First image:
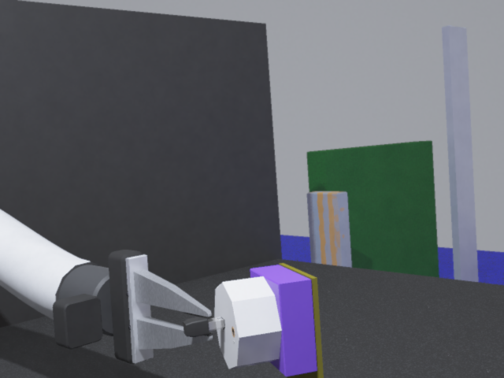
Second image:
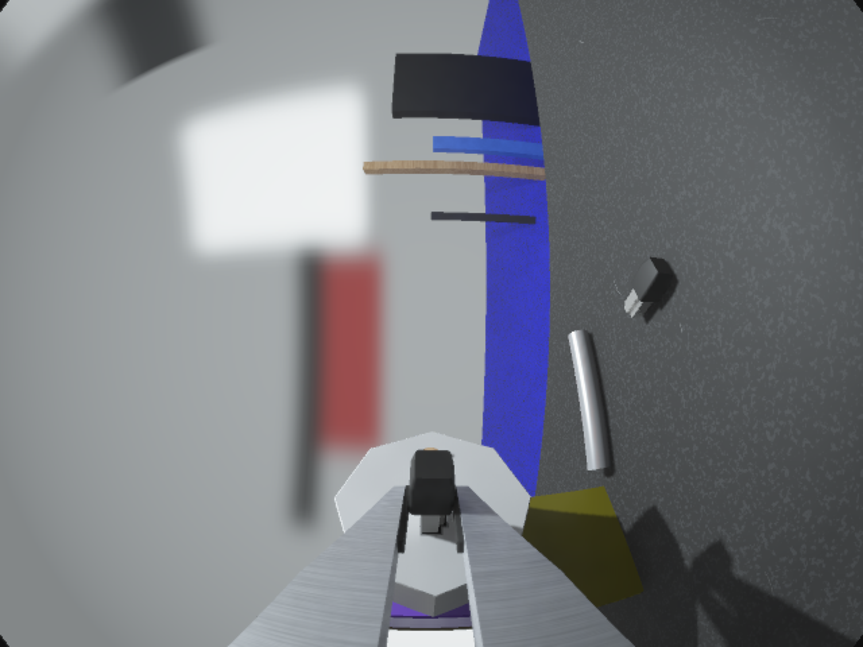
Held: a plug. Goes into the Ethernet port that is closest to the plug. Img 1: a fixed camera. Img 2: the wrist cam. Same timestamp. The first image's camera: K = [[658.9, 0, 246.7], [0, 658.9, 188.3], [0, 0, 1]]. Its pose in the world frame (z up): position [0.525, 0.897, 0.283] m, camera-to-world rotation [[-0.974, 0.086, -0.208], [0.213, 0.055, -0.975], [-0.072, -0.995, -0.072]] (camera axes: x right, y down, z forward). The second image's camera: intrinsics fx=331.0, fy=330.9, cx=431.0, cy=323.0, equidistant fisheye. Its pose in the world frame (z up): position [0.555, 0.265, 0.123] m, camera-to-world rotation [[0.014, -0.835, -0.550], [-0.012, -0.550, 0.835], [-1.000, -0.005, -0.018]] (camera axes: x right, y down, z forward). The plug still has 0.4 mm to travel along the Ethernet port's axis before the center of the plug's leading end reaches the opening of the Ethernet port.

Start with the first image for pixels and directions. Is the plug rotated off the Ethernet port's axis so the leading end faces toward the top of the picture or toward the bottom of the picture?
Up
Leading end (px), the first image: [222, 321]
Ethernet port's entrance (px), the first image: [223, 322]
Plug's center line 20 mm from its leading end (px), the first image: [201, 325]
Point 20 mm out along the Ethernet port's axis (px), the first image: [201, 326]
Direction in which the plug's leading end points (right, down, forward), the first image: [0.94, -0.12, 0.32]
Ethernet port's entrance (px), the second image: [431, 520]
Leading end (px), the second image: [428, 519]
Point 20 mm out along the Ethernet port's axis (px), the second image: [432, 493]
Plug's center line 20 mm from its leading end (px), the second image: [431, 491]
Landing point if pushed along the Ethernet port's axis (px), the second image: [428, 520]
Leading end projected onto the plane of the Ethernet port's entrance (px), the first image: [223, 321]
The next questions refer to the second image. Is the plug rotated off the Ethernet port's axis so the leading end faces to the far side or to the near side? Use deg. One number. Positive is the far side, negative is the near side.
-1
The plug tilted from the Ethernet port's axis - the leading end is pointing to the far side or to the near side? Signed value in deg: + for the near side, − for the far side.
1
